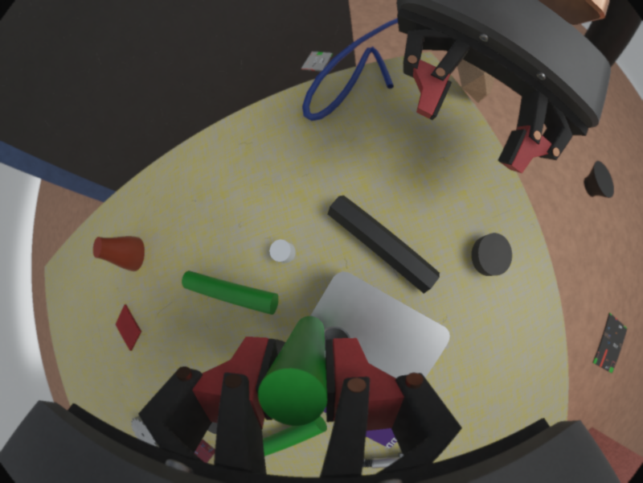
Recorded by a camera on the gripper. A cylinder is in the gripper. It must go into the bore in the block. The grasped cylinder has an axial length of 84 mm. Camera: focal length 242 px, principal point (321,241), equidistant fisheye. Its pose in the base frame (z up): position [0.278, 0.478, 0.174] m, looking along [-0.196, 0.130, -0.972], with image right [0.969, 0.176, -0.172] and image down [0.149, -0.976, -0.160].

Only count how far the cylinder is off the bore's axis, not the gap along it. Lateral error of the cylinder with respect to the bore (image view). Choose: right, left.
Left

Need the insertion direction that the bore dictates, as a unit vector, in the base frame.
[0.00, 0.00, -1.00]

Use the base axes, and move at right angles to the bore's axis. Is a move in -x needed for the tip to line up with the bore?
No

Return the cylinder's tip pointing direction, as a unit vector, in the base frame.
[-0.17, -0.02, -0.99]

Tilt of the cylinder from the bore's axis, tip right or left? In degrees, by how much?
Left, 10°

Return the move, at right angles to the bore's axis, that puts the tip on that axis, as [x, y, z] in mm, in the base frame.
[14.6, -5.7, 0.0]

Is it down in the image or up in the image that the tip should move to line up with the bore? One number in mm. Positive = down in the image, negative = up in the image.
8

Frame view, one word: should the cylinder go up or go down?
down
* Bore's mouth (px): (334,342)
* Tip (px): (309,329)
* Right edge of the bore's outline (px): (348,342)
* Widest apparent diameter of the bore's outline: 28 px
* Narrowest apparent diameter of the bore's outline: 26 px
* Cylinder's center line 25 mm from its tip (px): (307,340)
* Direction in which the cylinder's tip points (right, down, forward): [0.00, 0.16, 0.99]
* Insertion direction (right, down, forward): [0.17, 0.16, 0.97]
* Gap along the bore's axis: 6 mm
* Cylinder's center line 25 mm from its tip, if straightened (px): (298,339)
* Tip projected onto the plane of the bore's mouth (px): (312,327)
